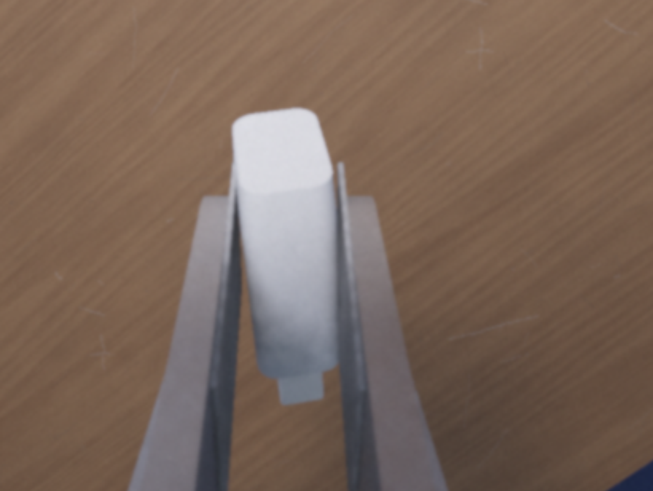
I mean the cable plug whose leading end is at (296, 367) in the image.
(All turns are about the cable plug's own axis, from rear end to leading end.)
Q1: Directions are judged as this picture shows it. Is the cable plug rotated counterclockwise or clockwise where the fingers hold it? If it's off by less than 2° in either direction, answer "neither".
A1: counterclockwise
